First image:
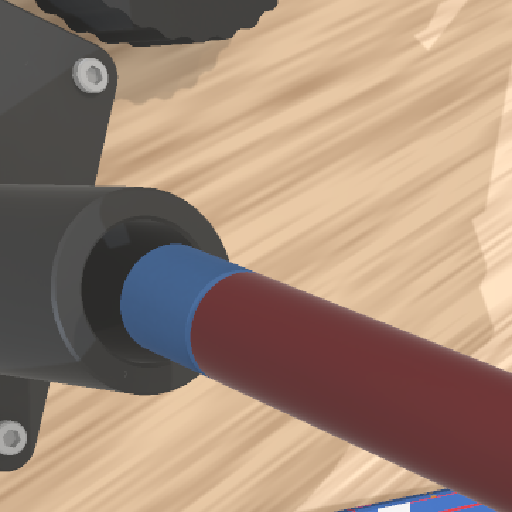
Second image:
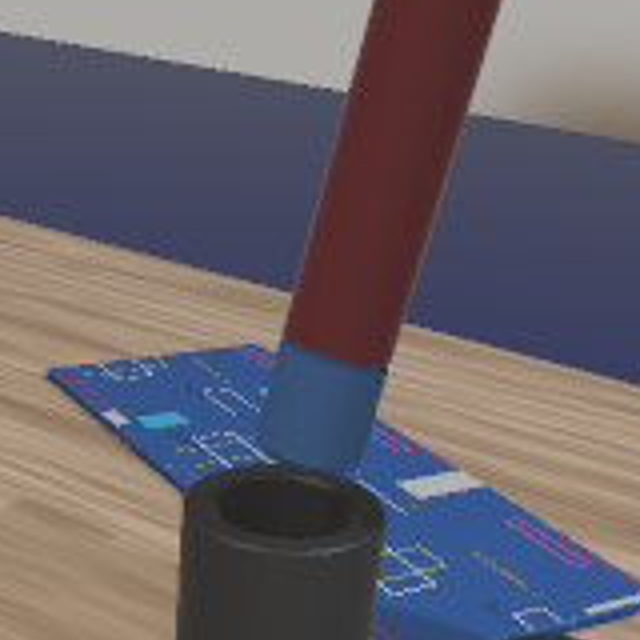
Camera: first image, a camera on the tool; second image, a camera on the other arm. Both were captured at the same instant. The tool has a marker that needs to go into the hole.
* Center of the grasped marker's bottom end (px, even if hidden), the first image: (166, 296)
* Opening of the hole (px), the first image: (150, 292)
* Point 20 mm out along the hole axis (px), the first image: (250, 301)
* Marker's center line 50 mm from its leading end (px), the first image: (447, 417)
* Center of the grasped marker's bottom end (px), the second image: (305, 456)
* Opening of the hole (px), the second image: (284, 504)
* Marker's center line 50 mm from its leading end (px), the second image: (421, 55)
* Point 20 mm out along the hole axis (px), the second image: (297, 362)
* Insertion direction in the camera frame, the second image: [-0.07, 0.89, 0.45]
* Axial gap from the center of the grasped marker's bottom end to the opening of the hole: 8.6 mm
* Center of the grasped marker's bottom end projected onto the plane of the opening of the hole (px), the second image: (299, 516)
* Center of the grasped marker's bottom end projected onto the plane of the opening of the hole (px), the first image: (124, 293)

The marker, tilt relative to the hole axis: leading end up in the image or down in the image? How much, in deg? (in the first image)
Up, 12.0°

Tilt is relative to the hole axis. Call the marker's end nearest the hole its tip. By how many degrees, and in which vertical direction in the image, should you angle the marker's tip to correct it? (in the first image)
12.0° down

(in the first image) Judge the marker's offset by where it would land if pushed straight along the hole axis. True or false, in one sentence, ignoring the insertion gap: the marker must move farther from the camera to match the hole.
True, it must move farther from the camera.

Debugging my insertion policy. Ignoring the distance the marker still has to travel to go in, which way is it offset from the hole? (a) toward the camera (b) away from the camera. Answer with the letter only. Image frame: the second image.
a

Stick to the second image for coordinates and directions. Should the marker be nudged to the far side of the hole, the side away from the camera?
Yes
